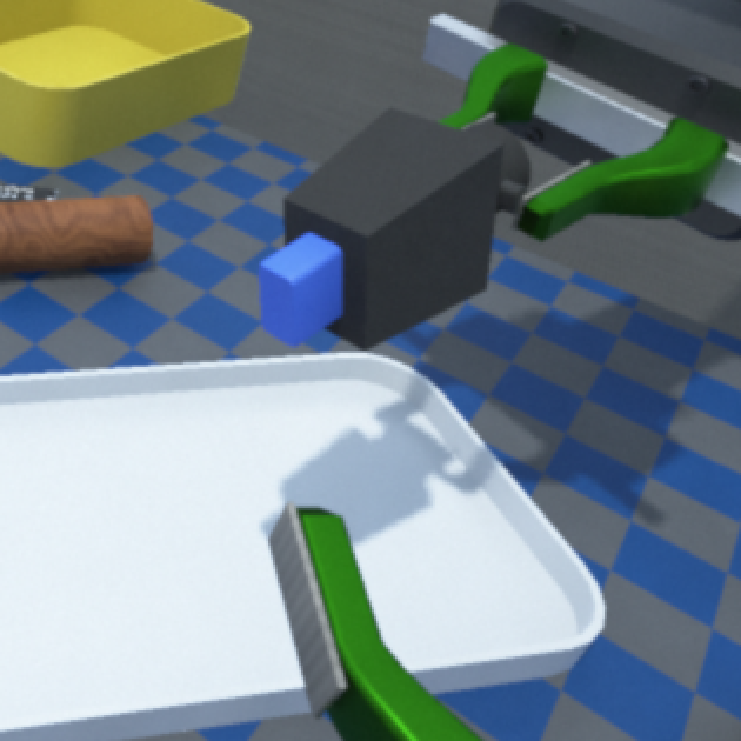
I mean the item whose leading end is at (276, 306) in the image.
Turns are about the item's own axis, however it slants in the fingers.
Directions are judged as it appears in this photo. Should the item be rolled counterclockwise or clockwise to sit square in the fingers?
clockwise
